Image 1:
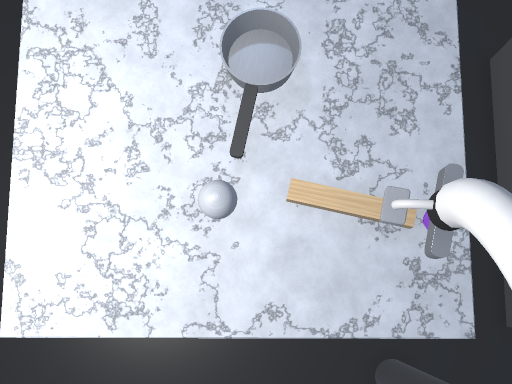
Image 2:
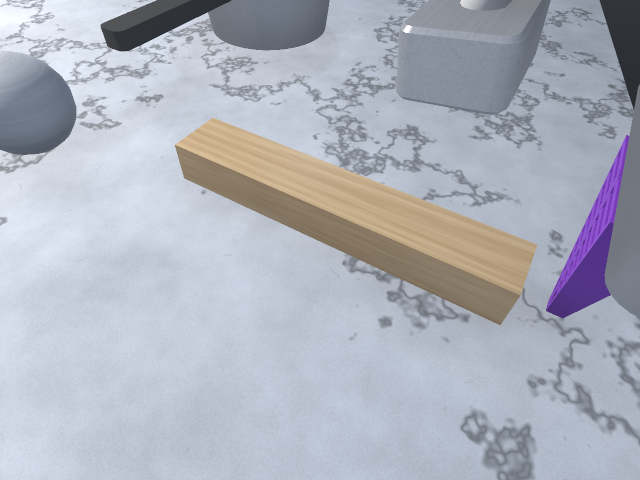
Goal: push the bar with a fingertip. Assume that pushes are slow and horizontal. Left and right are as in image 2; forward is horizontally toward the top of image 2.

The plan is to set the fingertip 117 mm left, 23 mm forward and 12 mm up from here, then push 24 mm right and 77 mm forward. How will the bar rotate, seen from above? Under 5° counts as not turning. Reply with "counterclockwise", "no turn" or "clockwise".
counterclockwise
